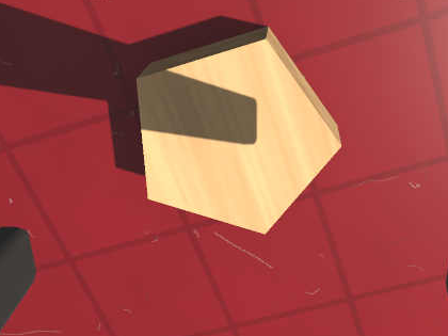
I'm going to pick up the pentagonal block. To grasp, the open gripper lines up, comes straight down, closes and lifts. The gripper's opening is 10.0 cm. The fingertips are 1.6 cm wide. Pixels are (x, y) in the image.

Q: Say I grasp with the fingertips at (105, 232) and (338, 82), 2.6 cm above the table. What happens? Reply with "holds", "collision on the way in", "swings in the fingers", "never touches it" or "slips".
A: never touches it
